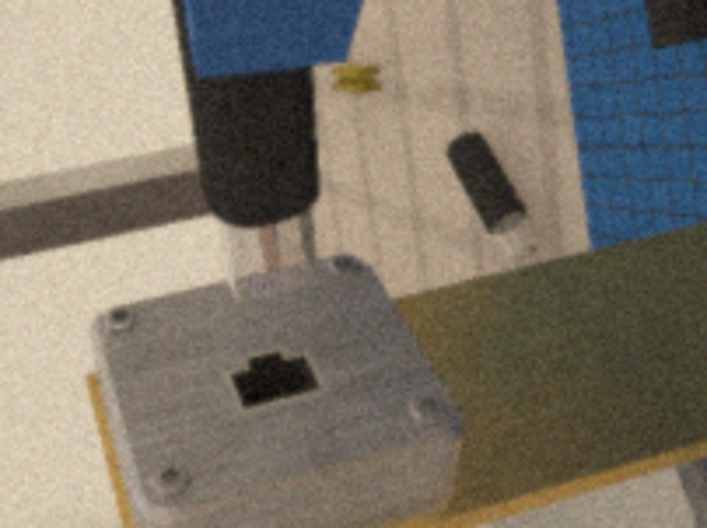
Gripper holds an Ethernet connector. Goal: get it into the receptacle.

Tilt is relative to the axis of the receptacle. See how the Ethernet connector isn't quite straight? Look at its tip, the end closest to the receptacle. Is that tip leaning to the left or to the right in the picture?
Right

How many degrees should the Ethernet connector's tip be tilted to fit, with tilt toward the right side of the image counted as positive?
-4.0°

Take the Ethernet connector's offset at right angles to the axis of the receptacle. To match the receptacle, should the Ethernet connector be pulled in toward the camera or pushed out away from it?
Pulled in
